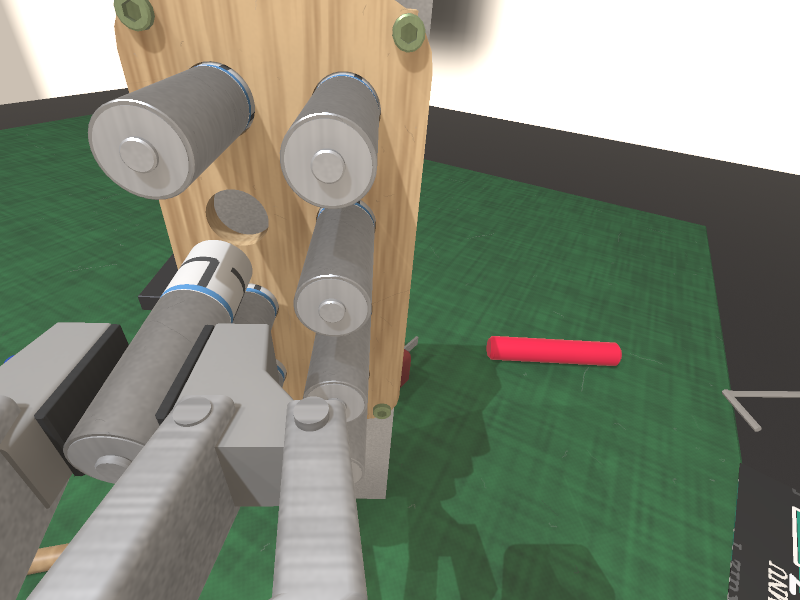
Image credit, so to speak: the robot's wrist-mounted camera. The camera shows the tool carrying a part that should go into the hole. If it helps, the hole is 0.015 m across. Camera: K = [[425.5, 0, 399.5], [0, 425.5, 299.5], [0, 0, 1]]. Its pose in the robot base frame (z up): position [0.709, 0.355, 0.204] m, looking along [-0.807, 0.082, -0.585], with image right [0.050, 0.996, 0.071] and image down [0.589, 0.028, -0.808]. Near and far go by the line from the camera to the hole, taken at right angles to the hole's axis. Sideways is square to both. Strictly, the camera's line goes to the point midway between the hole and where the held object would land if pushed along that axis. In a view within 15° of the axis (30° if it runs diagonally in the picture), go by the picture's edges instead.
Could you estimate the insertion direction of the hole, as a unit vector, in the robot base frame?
[-1.00, 0.02, 0.00]

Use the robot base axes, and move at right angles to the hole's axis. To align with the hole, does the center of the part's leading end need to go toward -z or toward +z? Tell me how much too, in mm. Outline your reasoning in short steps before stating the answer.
Move to the right ≈ -2.4 mm, along [0.02, 0.83, -0.56]
Move further from the camera ≈ -6.7 mm, along [-0.01, -0.56, -0.83]
z: -2.4 × -0.56 + -6.7 × -0.83 = 6.9 mm
Answer: +z, 6.9 mm

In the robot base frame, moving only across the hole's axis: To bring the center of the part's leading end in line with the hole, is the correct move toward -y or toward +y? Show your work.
Move to the right ≈ -2.4 mm, along [0.02, 0.83, -0.56]
Move further from the camera ≈ -6.7 mm, along [-0.01, -0.56, -0.83]
y: -2.4 × 0.83 + -6.7 × -0.56 = 1.8 mm
Answer: +y

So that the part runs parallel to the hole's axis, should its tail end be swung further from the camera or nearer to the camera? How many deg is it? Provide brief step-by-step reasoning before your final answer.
If it were straight, the part would be seen about 37° from end-on
It's seen about 40° from end-on
Its tail end leans 40 - 37 = 3° further from the camera, so its tip points nearer to the camera
Answer: Nearer, 3°

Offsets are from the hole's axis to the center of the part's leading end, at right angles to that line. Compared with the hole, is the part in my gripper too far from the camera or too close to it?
It's too far from the camera.

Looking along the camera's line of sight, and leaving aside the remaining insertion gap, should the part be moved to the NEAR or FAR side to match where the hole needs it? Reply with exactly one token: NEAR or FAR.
NEAR

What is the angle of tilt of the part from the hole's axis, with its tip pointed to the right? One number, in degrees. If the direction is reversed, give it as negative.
-2

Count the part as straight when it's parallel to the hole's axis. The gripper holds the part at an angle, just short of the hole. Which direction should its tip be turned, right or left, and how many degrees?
Right, 2 degrees

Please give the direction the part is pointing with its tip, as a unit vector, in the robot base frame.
[-1.00, 0.02, 0.05]

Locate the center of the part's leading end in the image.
[221, 265]

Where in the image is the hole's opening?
[237, 218]

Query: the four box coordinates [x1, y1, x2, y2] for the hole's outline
[205, 189, 268, 245]

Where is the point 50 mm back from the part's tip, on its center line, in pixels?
[117, 462]

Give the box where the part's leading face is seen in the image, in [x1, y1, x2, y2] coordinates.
[189, 239, 252, 289]

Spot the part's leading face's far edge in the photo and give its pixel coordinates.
[209, 284]

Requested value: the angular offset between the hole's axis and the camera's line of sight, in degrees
31°

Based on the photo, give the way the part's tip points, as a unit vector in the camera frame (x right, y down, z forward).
[-0.03, -0.63, 0.77]

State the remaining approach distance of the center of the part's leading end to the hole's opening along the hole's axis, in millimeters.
10.7 mm

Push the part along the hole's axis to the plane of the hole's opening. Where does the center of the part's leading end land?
[234, 243]
